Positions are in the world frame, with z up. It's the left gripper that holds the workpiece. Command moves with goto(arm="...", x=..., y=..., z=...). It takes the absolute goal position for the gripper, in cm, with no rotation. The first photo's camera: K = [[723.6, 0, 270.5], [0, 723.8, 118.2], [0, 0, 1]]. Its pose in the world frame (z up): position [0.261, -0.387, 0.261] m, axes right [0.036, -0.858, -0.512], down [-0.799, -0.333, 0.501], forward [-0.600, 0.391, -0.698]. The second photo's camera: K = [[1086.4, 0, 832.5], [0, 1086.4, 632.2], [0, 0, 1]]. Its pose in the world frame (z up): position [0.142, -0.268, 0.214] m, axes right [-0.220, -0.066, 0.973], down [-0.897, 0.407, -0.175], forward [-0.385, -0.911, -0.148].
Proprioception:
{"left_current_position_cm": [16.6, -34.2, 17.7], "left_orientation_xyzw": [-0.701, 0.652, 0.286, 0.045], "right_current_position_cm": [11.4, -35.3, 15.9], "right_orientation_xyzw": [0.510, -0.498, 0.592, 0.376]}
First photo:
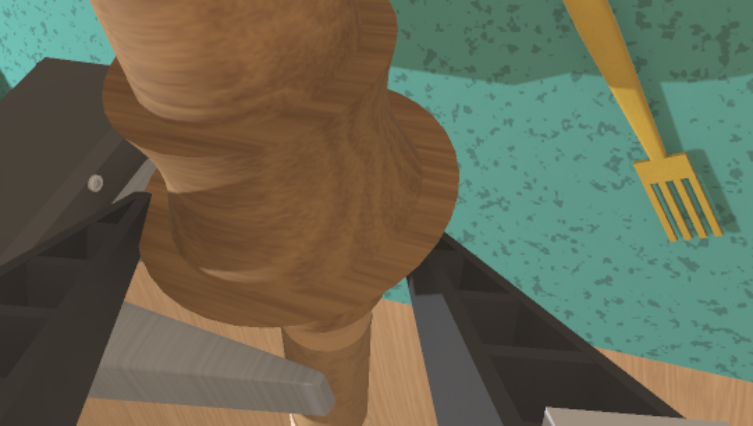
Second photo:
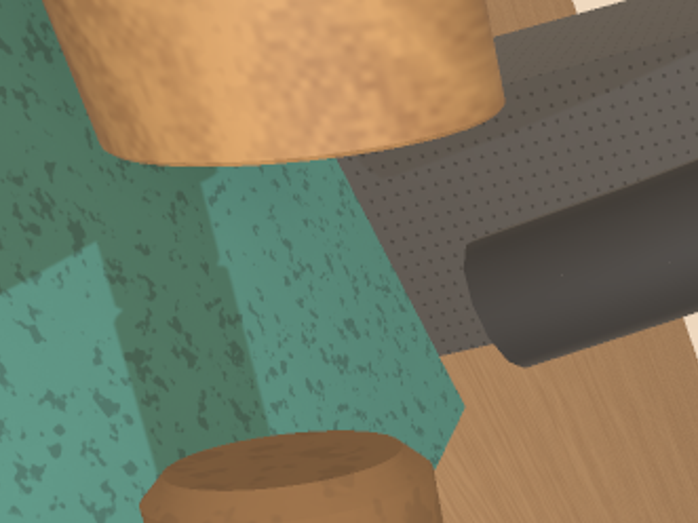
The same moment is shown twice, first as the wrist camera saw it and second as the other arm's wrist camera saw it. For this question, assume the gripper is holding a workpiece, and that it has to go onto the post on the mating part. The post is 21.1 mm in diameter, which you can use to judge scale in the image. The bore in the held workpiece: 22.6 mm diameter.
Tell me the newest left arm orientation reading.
[-0.701, 0.652, 0.286, 0.045]
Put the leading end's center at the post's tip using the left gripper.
goto(arm="left", x=14.4, y=-33.9, z=16.6)
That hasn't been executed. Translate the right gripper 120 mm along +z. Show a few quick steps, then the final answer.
Now at [11.4, -35.3, 15.9]
Move by [0.0, 0.0, 12.0]
x: 11.4 + 0.0 = 11.4
y: -35.3 + 0.0 = -35.3
z: 15.9 + 12.0 = 27.9
=> goto(arm="right", x=11.4, y=-35.3, z=27.9)
